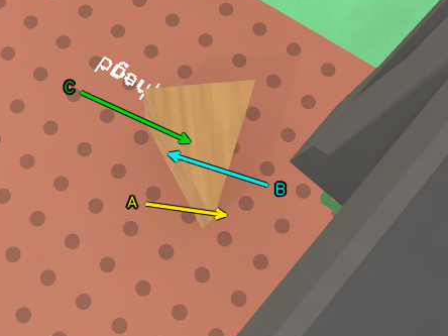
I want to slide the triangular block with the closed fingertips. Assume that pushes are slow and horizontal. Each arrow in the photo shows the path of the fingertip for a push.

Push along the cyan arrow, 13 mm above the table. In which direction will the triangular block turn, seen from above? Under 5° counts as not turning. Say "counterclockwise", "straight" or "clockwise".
clockwise
